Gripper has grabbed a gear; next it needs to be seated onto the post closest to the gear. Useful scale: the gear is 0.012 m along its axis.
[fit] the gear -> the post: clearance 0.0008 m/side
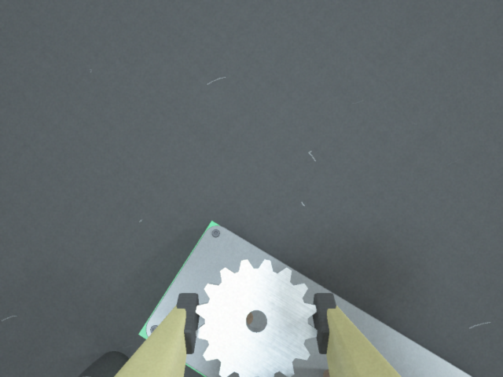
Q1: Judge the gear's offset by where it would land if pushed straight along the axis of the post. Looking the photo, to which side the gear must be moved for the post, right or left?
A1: Left
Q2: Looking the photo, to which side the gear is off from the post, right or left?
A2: Right
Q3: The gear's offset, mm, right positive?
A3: 3.0 mm
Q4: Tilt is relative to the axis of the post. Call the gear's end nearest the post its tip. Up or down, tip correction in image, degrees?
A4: Down 6°
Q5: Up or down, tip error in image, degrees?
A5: Up 6°
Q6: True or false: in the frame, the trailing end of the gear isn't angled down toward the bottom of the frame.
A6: False
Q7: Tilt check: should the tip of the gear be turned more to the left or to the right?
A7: left
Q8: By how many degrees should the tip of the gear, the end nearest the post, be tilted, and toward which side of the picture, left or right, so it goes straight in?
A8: 6° to the left
